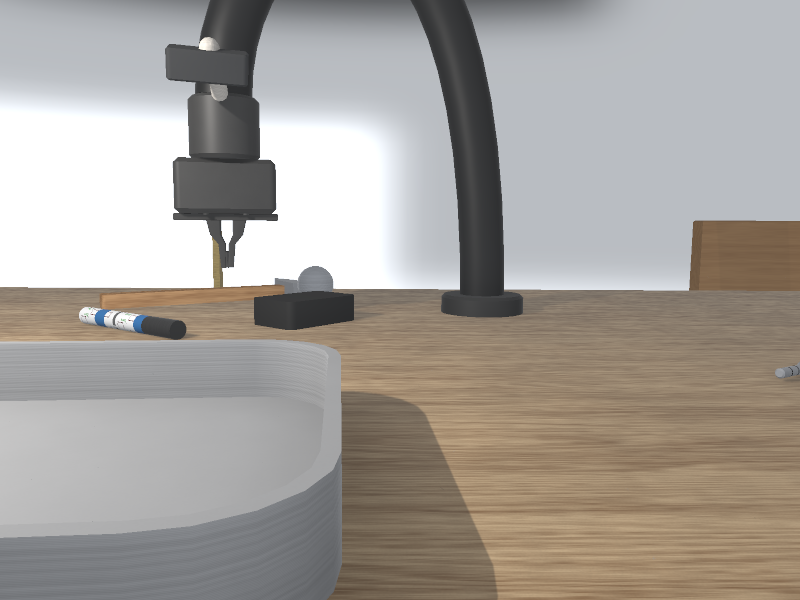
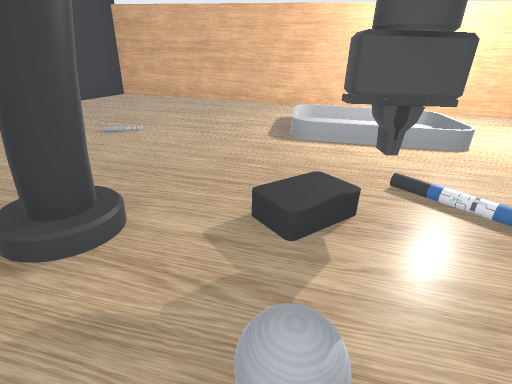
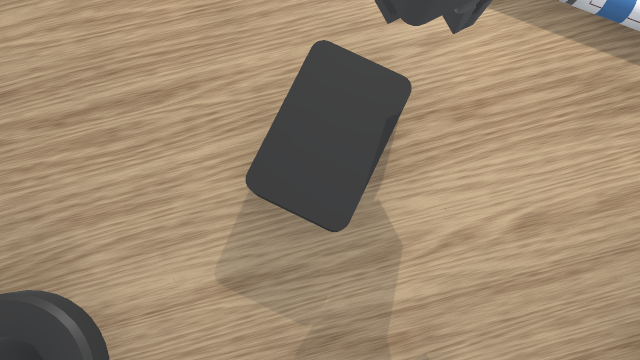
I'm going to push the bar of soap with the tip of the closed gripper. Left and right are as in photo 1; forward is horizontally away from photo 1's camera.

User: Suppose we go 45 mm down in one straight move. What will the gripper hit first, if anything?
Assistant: Nothing
